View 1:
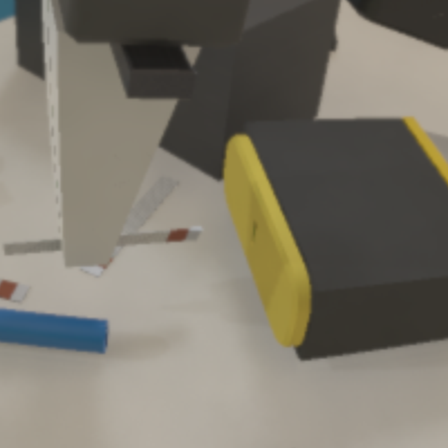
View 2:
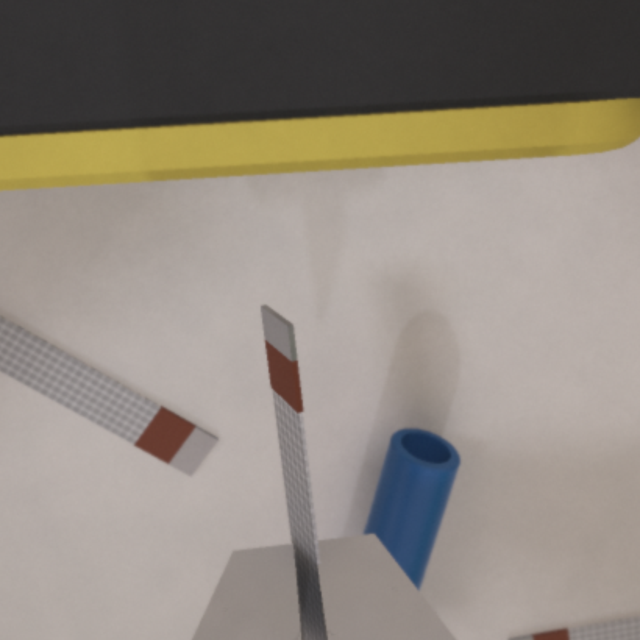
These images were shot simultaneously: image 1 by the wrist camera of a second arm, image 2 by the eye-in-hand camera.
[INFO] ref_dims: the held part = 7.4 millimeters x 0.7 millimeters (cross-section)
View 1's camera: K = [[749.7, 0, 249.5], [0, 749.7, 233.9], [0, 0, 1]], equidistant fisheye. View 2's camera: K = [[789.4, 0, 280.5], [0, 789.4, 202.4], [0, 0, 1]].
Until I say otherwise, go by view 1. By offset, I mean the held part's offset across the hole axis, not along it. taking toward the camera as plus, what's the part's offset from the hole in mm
+3 mm

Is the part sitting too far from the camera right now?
No

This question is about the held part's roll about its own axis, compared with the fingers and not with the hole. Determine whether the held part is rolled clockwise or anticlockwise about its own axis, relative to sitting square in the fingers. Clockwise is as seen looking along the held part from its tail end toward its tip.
Clockwise

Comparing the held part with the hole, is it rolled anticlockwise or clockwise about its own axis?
Clockwise

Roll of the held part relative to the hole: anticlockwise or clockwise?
Clockwise

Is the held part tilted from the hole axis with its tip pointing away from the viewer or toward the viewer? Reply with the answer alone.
Away

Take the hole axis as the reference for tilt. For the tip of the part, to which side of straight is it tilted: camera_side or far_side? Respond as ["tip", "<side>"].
["tip", "far_side"]
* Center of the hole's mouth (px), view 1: (253, 233)
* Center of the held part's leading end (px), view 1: (199, 233)
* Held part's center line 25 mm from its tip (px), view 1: (118, 240)
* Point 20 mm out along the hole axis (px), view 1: (191, 238)
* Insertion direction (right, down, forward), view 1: [0.96, -0.08, 0.27]
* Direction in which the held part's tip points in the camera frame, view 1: [0.94, -0.08, 0.35]
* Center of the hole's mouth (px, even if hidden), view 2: (252, 145)
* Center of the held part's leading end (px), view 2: (276, 314)
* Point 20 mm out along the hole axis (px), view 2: (263, 319)
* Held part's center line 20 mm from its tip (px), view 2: (296, 479)
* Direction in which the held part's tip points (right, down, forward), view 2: [-0.11, -0.97, -0.23]
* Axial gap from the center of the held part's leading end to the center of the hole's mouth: 18 mm
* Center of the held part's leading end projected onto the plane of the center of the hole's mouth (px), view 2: (266, 151)
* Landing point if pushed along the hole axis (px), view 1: (256, 229)
